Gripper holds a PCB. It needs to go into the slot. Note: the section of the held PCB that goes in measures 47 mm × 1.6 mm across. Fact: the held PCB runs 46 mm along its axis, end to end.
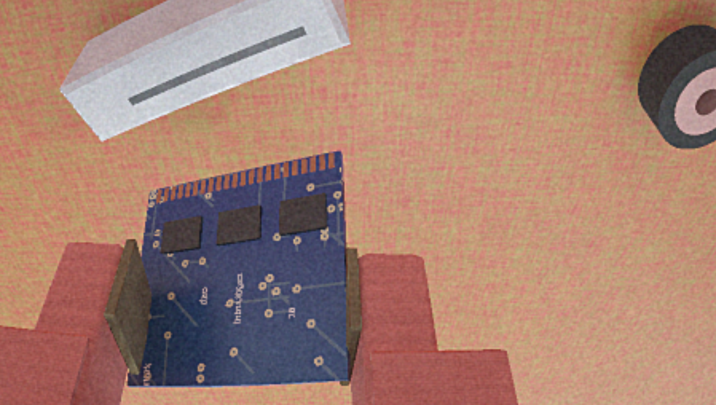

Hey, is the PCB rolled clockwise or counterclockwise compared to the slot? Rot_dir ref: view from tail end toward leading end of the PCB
Clockwise
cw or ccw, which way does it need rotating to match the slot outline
ccw
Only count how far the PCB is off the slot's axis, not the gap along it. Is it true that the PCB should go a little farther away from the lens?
No
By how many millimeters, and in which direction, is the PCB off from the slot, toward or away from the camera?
11.9 mm away from the camera
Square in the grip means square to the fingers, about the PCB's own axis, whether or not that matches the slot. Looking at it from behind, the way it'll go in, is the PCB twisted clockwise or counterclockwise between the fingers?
counterclockwise
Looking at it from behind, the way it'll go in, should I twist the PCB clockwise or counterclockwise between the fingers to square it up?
clockwise
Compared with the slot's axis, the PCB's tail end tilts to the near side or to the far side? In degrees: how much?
Far side, 16°
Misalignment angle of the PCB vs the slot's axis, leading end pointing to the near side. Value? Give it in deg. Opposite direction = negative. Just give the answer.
16
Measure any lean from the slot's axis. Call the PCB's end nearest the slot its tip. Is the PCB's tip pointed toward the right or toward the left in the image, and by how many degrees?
Toward the left, 4°
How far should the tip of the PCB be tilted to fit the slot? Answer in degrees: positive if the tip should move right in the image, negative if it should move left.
+4°
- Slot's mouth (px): [211, 67]
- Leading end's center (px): [239, 172]
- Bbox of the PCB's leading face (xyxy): [151, 150, 340, 192]
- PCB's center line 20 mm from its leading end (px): [233, 257]
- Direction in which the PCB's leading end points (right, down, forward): [0.01, -0.89, 0.46]
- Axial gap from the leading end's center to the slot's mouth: 21.6 mm
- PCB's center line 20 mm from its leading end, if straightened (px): [231, 242]
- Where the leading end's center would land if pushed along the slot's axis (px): [246, 114]
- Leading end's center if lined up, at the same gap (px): [197, 122]
